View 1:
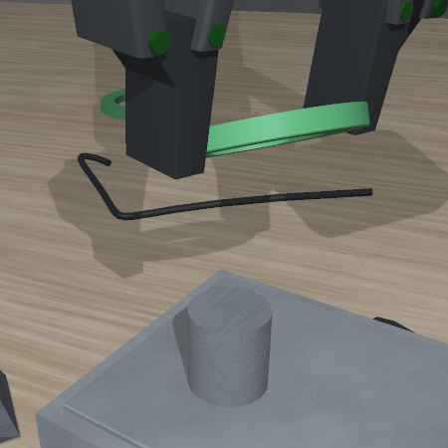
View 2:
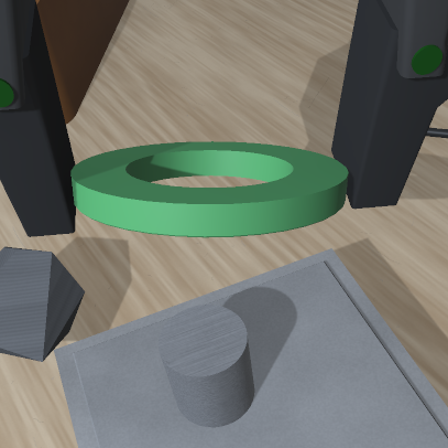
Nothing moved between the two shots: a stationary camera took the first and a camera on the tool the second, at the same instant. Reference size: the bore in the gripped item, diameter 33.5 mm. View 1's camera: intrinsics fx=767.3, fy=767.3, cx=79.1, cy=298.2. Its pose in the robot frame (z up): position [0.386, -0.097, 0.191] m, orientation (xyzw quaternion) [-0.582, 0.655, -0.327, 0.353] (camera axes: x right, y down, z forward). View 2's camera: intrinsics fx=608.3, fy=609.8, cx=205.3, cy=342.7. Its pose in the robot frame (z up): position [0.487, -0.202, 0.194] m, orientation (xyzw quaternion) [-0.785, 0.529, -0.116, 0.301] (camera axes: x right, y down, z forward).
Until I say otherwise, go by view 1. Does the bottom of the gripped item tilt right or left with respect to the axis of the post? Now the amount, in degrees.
10° right
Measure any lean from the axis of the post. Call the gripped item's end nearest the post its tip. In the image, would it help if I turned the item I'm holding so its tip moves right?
No
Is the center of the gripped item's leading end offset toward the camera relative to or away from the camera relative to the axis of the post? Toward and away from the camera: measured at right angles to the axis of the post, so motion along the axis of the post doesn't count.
Away
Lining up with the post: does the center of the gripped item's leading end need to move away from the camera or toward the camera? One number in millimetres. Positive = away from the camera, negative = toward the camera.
-5
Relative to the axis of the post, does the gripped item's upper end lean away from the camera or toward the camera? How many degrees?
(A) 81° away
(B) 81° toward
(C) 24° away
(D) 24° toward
C
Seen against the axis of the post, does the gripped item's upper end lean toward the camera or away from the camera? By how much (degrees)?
24° away
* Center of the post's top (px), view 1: [229, 309]
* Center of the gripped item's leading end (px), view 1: [259, 146]
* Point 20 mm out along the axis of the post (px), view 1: [231, 249]
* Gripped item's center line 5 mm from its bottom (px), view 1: [256, 126]
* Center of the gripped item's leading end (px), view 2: [209, 194]
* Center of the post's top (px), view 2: [202, 339]
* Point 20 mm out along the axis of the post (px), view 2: [190, 289]
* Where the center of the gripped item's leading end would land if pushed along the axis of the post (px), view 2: [233, 336]
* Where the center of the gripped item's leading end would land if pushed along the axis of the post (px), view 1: [251, 300]
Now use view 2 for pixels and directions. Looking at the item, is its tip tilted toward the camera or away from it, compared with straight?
toward
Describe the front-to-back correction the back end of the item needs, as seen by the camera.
Leaning toward the camera
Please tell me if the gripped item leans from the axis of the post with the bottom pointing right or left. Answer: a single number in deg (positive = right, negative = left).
-10
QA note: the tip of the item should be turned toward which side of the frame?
Right
